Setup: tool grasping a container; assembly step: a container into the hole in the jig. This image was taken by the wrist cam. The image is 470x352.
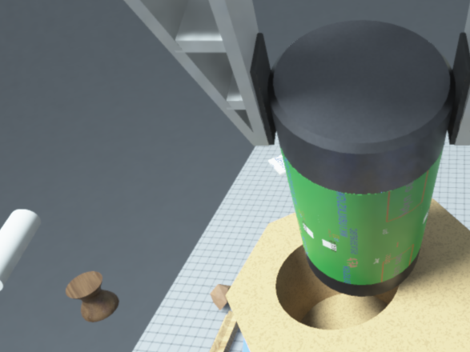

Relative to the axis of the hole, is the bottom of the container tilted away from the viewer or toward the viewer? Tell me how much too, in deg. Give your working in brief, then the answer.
If it were straight, the container would be seen about 45° from end-on
It's seen about 27° from end-on
Its back end leans 45 - 27 = 18° toward the viewer, so its bottom points away from the viewer
Answer: 18° away
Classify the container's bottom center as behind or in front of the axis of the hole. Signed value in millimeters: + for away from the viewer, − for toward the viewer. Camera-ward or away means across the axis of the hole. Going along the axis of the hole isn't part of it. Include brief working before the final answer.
Bottom at (362, 243), hole at (337, 276)
Gap along the axis ≈ 7.9 mm
Pushed straight in, it lands at (363, 255)
Its miss has a component of 16.7 px away from the viewer
Scale that way ≈ 1.55 px/mm
Offset = 16.7 / 1.55 = 10.8 mm
Answer: 10.8
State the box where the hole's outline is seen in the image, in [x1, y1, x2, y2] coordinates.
[275, 232, 400, 329]
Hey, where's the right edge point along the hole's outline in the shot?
(399, 266)
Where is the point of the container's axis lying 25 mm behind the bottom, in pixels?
(362, 217)
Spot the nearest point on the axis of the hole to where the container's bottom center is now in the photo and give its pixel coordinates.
(335, 264)
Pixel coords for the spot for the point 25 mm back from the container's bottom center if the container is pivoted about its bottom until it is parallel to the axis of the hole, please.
(357, 204)
